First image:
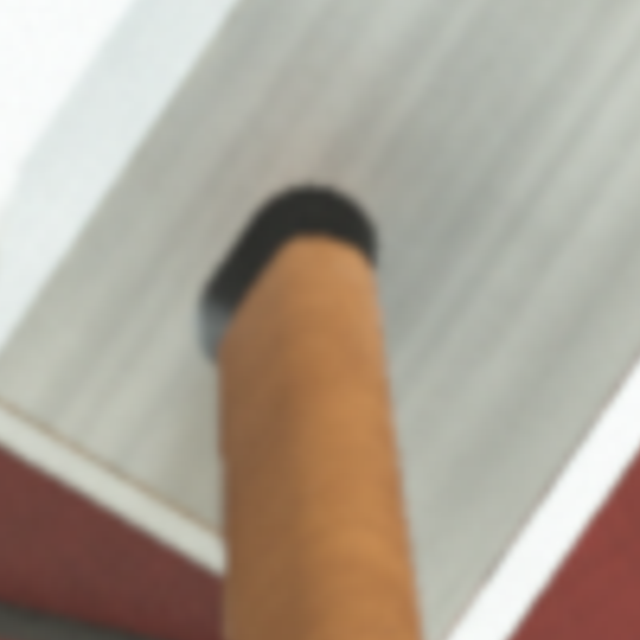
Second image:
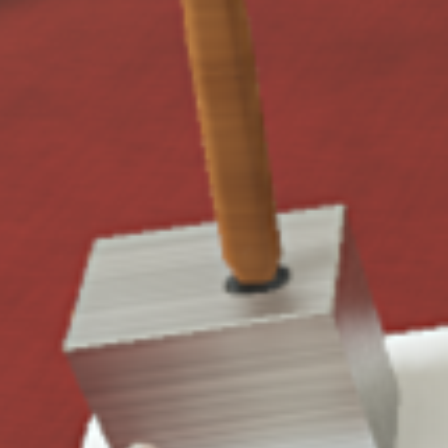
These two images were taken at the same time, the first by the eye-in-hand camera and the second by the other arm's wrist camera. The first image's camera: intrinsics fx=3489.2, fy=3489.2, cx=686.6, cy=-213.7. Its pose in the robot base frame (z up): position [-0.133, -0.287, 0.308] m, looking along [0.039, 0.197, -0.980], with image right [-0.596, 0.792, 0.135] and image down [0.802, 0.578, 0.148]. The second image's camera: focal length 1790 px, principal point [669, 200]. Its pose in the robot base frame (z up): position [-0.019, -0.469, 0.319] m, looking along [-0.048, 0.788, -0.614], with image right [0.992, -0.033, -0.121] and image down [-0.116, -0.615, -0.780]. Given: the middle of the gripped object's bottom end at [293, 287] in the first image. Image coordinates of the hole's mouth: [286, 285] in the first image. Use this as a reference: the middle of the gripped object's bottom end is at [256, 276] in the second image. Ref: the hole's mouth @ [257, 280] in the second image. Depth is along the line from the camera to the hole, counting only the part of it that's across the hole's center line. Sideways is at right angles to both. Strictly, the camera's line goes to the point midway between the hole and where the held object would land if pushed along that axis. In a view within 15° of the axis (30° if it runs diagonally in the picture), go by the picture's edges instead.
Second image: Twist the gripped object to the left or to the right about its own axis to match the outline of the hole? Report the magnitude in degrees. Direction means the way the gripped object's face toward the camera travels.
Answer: 0°
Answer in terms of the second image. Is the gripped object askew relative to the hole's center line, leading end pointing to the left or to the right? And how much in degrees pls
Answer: 8° left
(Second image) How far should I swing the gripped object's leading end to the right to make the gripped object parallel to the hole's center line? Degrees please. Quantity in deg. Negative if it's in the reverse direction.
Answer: 8
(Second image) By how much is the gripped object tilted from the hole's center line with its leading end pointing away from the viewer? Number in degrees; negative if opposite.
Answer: -3
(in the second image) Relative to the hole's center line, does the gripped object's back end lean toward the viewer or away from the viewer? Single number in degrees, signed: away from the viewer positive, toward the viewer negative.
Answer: 3
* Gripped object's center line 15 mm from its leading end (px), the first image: [305, 438]
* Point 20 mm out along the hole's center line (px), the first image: [297, 422]
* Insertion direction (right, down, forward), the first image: [-0.14, -0.15, 0.98]
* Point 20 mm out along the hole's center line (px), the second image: [222, 178]
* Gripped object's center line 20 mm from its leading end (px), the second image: [239, 166]
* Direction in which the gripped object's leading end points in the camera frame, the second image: [0.00, 0.85, 0.53]
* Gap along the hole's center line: 0.000 m
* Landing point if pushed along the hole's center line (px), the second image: [256, 279]
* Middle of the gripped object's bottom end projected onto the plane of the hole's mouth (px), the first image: [292, 284]
